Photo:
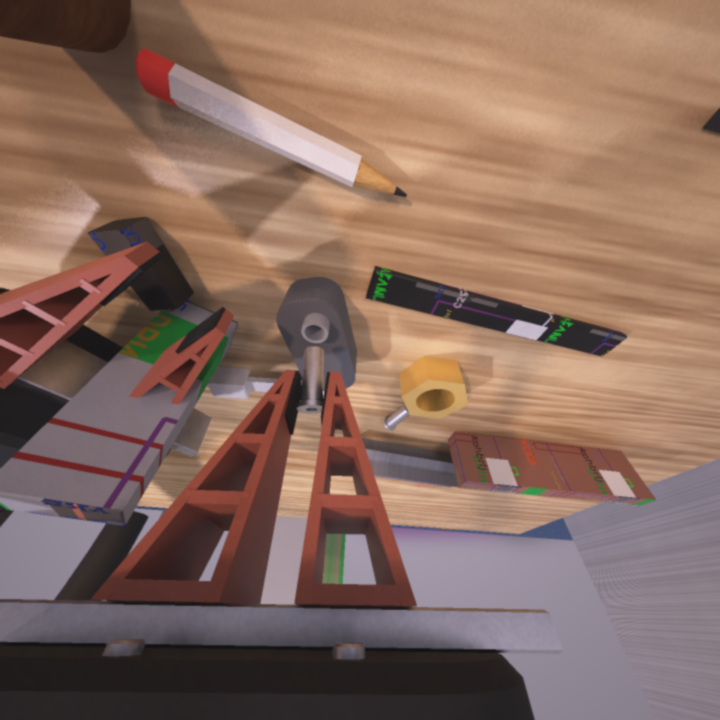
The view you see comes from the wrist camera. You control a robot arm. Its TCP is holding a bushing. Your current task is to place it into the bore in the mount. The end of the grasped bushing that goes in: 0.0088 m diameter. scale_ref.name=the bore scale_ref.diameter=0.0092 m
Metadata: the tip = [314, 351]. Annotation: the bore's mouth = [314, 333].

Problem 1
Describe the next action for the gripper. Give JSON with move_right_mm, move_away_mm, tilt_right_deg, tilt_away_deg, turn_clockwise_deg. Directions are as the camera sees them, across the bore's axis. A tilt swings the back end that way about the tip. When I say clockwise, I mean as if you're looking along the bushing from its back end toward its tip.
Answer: {"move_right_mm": -1.7, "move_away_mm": -3.1, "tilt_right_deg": -9, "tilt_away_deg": -16, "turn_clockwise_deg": 0}
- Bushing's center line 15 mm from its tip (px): [312, 382]
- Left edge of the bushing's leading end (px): [304, 350]
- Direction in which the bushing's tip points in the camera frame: [-0.04, -0.89, 0.46]
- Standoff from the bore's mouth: 8.4 mm
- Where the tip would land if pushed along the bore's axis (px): [317, 339]
